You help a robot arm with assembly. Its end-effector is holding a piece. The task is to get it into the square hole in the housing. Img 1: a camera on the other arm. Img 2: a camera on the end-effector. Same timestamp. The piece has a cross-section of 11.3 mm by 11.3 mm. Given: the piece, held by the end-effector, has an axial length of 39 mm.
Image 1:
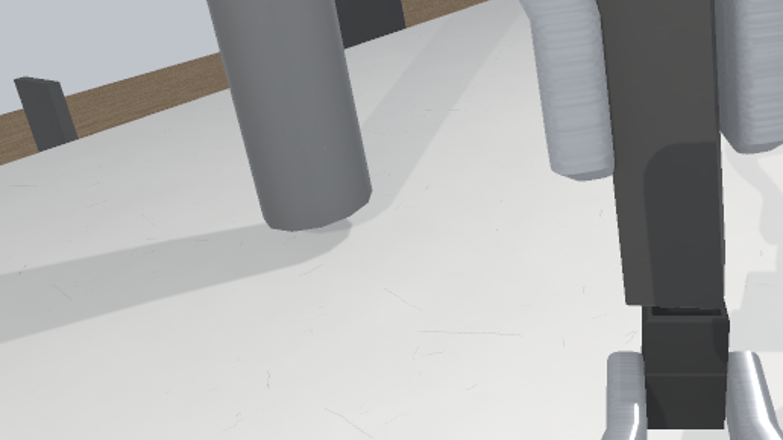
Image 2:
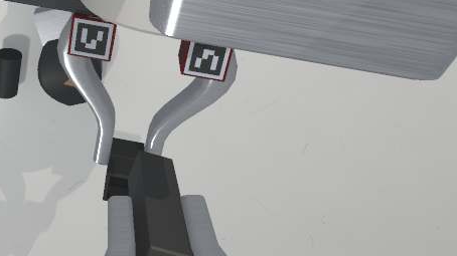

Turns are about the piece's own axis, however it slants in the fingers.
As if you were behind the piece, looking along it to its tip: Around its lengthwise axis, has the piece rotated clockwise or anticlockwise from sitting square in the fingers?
Clockwise

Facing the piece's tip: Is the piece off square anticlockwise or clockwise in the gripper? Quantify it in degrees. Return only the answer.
19 deg anticlockwise
